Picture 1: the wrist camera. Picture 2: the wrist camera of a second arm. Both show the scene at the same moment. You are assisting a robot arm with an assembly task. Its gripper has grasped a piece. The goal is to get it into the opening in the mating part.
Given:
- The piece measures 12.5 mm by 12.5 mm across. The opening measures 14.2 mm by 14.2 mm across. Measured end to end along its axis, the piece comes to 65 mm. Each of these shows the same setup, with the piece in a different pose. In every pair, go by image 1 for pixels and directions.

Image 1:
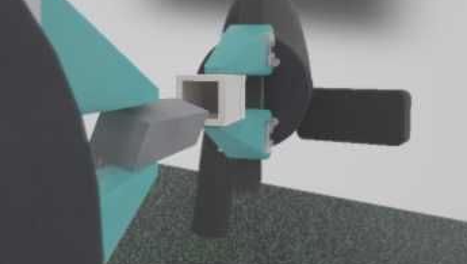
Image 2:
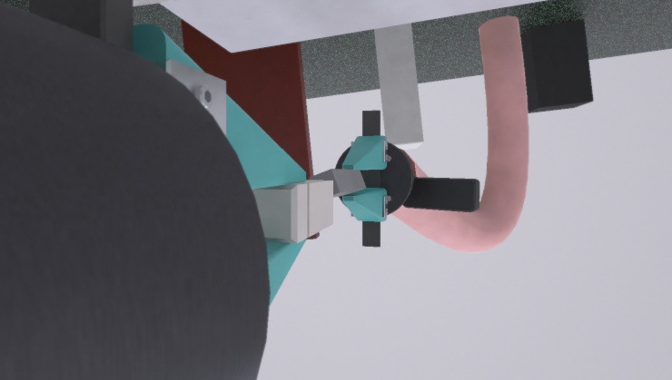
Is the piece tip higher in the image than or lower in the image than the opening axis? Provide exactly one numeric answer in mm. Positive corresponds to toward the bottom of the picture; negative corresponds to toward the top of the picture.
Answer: 6.7
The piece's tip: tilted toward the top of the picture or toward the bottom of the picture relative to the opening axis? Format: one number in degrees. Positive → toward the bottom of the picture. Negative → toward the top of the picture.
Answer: 1
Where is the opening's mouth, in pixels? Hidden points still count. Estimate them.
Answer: (200, 99)
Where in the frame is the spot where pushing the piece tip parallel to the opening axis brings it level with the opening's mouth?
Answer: (199, 117)
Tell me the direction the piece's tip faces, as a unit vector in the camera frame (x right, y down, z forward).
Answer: [0.25, -0.01, 0.97]

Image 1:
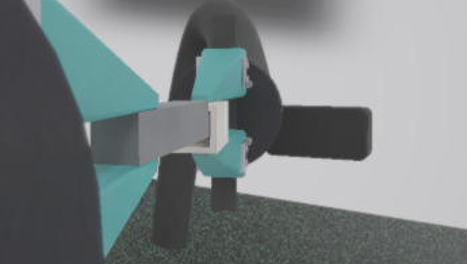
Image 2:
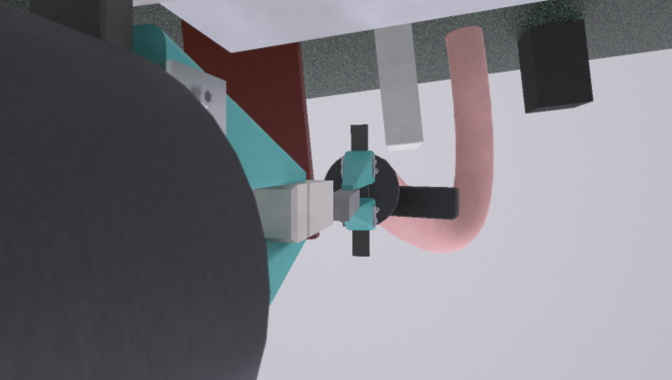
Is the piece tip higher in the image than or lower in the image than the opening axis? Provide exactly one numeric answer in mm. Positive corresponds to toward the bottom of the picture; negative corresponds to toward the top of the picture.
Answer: -5.9
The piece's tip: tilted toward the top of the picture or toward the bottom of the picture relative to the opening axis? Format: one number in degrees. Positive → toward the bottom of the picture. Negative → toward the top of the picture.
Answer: 0
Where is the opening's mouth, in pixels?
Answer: (192, 129)
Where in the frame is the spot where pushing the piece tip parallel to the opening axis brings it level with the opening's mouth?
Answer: (202, 114)
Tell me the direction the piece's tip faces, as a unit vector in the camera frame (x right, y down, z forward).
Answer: [0.28, -0.03, 0.96]

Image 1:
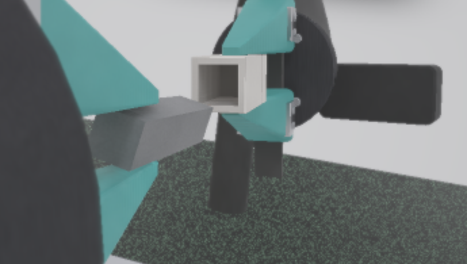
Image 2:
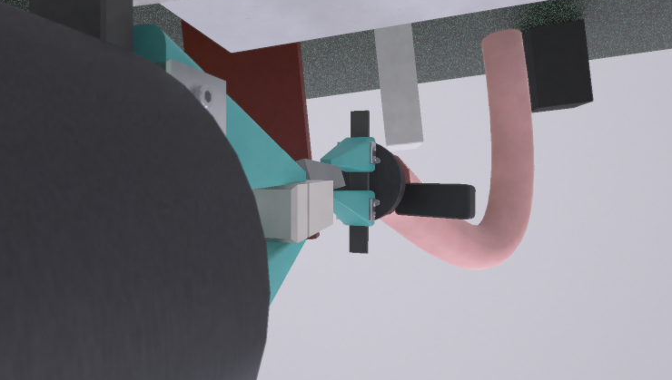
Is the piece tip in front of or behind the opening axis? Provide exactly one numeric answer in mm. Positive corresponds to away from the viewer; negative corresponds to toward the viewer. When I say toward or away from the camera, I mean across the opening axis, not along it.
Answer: 12.5
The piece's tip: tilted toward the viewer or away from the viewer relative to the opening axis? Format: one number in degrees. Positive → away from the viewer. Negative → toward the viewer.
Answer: 1
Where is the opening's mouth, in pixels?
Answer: (218, 84)
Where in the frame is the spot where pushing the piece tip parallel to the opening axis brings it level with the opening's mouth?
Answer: (193, 117)
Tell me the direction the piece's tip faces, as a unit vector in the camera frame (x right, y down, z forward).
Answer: [0.28, -0.03, 0.96]

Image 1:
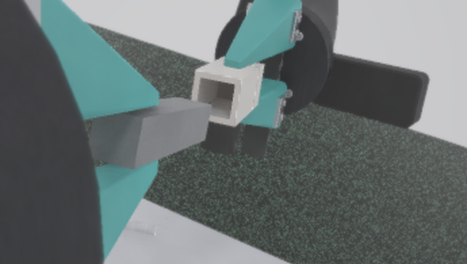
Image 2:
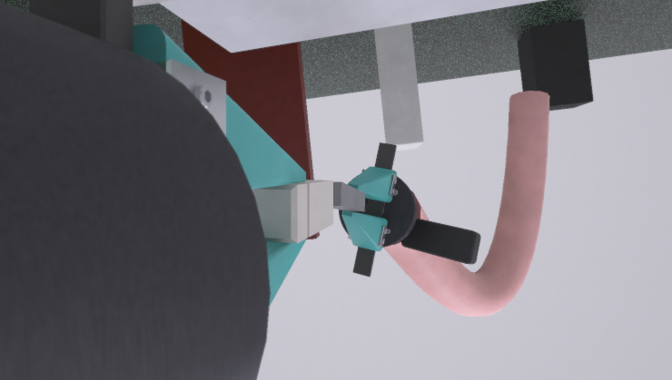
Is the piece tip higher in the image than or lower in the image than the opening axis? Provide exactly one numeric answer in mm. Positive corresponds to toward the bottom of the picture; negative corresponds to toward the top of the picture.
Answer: 1.7
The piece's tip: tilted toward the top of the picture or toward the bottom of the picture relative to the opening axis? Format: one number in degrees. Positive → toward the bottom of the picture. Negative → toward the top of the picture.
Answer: 9
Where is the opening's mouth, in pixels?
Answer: (214, 98)
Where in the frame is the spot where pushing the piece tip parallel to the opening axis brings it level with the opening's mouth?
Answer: (213, 102)
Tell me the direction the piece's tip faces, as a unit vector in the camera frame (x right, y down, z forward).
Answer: [0.28, -0.03, 0.96]

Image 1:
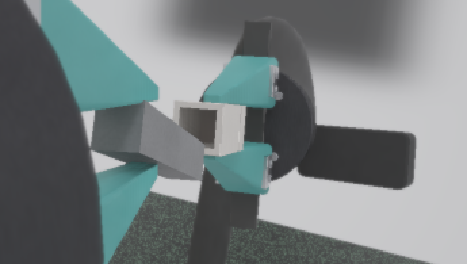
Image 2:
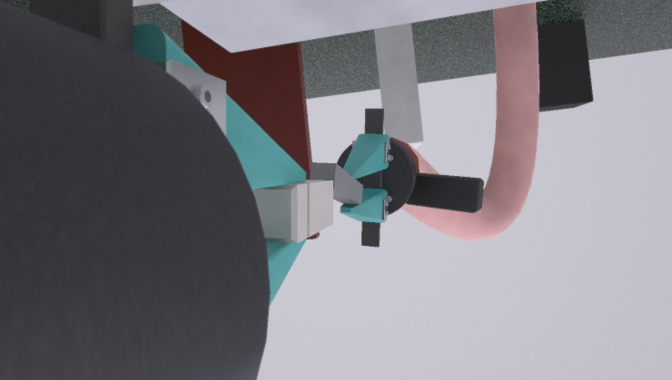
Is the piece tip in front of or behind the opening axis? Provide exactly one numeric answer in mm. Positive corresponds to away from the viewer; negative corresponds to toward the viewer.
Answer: 2.2
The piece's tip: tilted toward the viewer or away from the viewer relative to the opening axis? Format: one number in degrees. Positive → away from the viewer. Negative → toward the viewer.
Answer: 4
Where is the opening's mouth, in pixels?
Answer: (196, 127)
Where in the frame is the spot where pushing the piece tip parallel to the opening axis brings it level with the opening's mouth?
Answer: (196, 159)
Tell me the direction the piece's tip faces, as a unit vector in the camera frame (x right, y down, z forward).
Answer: [0.24, 0.25, 0.94]
